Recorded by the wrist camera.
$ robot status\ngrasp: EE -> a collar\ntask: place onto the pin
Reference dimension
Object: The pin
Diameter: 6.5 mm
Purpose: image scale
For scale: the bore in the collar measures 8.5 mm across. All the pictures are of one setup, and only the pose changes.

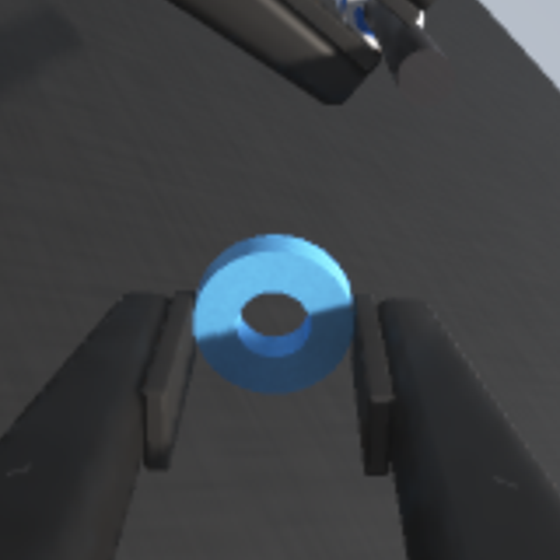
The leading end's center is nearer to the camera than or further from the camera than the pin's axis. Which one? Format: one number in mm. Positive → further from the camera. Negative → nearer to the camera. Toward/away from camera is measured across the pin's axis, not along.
23.7

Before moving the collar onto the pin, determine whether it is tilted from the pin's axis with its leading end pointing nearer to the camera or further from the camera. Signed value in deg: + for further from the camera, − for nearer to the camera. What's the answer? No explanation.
-3.4

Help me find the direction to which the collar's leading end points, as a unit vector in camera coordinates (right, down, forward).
[-0.03, -0.40, 0.92]

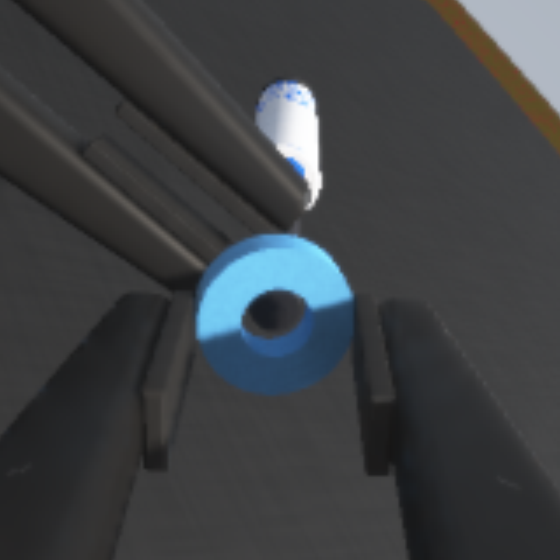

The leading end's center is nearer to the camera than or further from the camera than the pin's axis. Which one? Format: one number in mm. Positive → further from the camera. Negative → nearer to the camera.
-4.5

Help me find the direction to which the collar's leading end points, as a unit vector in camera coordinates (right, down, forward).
[-0.18, -0.34, 0.92]

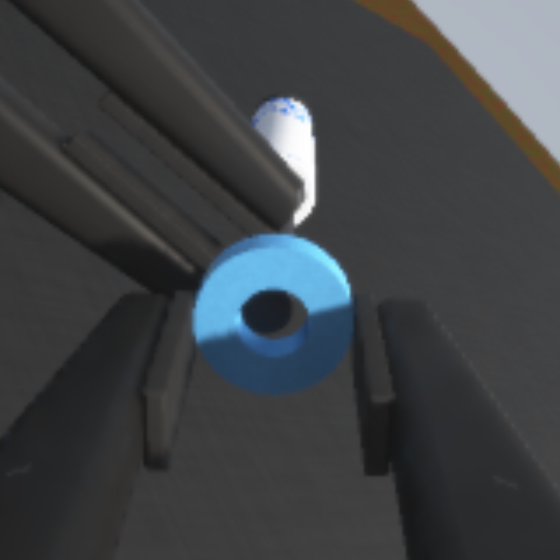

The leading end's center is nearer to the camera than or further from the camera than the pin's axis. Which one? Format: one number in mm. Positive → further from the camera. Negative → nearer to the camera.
-1.0

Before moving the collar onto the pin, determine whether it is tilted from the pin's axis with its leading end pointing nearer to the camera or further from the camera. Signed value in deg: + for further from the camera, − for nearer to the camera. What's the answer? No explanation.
-2.3

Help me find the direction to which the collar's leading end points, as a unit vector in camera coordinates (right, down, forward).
[-0.02, -0.33, 0.94]

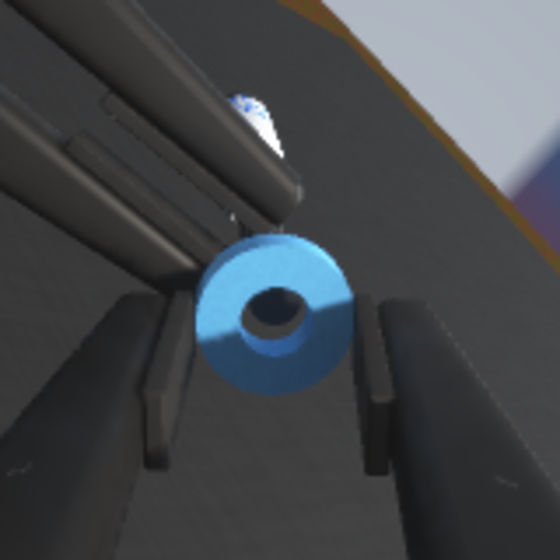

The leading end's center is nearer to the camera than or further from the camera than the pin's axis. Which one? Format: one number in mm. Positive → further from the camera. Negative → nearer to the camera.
-1.3

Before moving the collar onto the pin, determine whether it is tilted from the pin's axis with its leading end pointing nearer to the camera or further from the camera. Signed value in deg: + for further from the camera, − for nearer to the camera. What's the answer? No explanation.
-0.4

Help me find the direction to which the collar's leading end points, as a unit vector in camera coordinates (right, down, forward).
[-0.14, -0.29, 0.95]

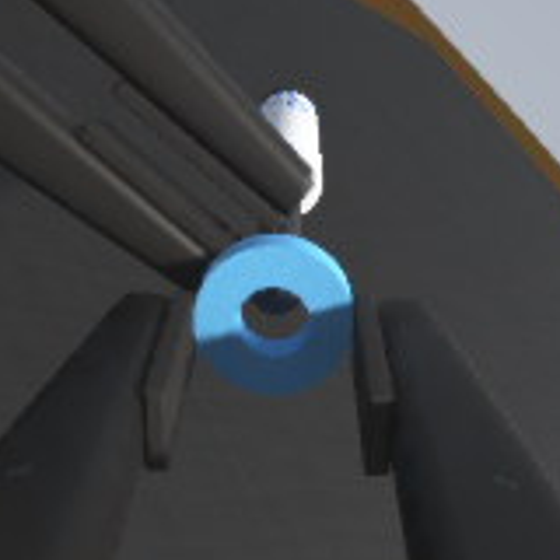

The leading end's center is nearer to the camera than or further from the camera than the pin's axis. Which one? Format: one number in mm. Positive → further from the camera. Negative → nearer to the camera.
0.0

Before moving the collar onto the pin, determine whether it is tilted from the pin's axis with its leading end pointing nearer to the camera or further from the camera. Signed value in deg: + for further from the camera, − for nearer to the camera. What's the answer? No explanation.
0.0

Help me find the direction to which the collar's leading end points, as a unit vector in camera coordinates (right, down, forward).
[-0.01, -0.29, 0.96]

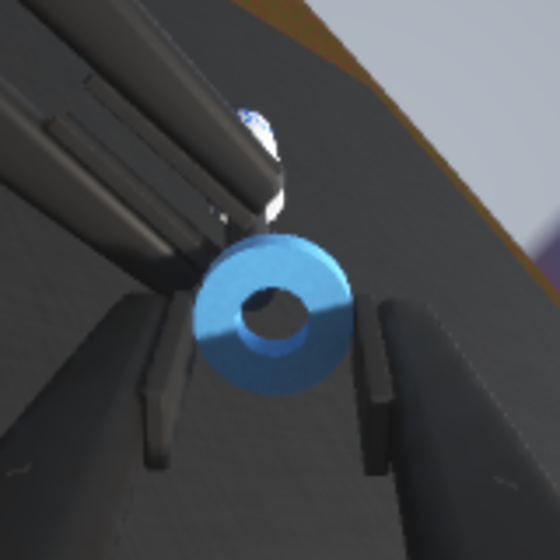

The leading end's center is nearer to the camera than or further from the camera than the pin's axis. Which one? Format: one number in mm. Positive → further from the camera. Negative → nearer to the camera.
1.9

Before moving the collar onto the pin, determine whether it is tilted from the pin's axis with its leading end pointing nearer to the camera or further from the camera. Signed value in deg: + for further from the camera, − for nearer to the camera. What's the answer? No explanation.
-2.3

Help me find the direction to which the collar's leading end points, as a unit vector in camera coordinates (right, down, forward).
[-0.01, -0.29, 0.96]

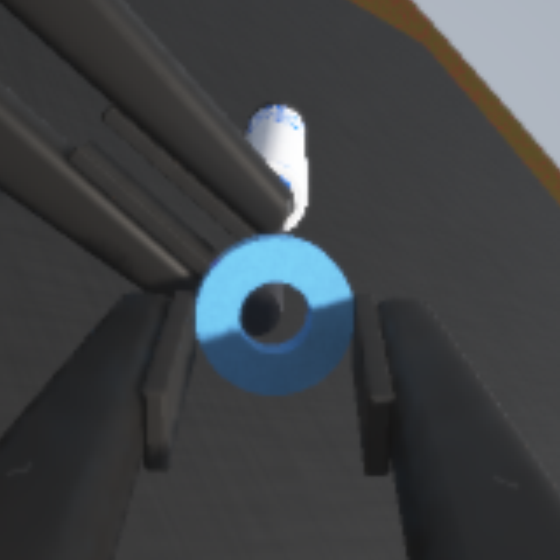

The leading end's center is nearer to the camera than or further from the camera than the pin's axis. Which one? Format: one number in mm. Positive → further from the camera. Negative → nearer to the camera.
-4.3

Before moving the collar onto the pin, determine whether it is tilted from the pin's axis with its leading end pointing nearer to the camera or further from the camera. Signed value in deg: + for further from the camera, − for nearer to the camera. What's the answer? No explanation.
10.4

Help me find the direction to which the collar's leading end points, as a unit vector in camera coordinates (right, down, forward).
[-0.12, -0.12, 0.99]

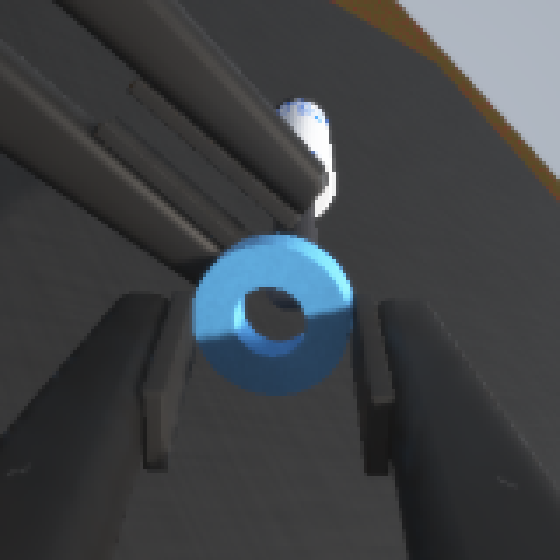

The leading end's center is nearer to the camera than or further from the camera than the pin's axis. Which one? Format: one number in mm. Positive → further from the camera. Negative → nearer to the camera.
0.9

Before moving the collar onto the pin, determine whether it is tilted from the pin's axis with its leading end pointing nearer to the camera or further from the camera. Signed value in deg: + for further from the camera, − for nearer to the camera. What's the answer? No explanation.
-1.2

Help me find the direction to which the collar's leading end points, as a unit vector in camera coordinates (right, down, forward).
[0.14, -0.28, 0.95]
